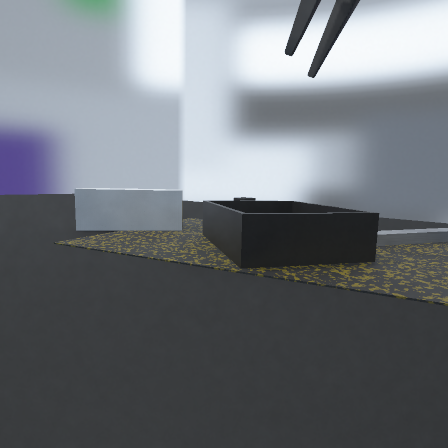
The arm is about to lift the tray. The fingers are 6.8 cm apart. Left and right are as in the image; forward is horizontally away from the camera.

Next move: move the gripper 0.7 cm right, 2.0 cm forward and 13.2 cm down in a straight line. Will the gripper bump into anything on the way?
No
